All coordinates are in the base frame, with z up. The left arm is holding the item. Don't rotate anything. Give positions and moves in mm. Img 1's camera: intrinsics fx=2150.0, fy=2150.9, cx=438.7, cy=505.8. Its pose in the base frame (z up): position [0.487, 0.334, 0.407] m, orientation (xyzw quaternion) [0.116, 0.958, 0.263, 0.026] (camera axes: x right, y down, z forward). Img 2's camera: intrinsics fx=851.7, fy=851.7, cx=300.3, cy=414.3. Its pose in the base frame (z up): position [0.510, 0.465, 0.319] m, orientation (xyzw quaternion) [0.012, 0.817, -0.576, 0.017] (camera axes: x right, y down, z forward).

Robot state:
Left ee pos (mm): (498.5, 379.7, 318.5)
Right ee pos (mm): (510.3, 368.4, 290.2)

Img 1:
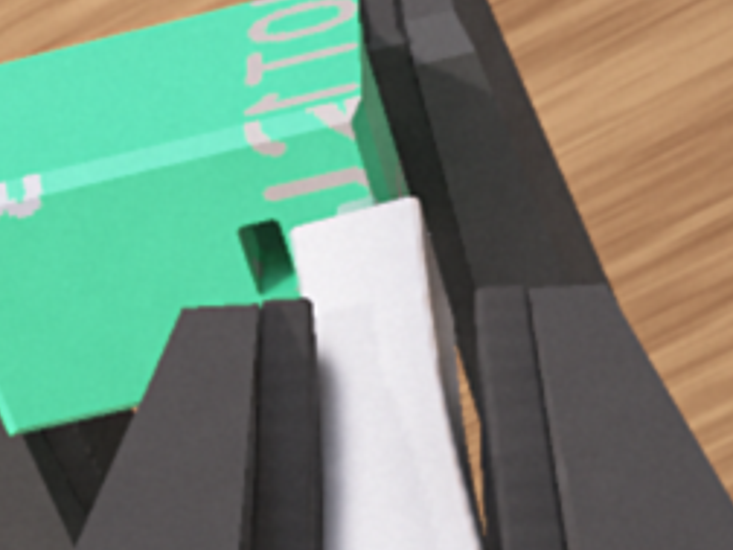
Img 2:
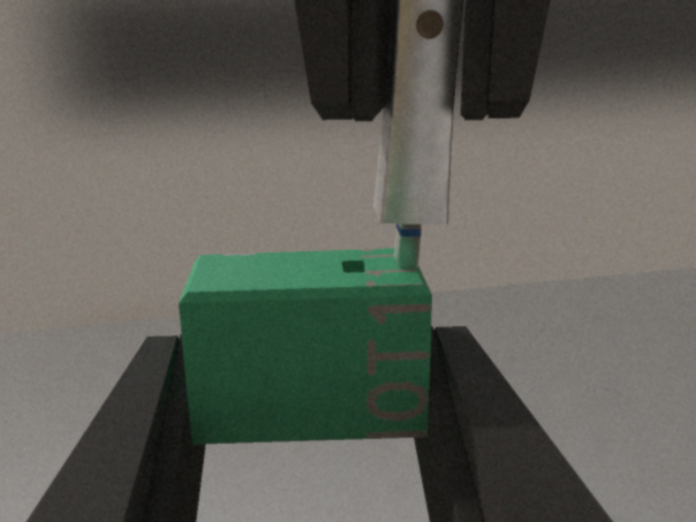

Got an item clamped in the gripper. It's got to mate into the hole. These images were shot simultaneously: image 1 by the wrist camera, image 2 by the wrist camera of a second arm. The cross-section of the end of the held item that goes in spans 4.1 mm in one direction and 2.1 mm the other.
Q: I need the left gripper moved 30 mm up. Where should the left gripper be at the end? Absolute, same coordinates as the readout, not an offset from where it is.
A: (498.5, 379.7, 348.5)

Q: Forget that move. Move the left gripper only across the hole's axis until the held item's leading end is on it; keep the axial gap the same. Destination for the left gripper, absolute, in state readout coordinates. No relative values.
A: (503.9, 380.0, 318.5)
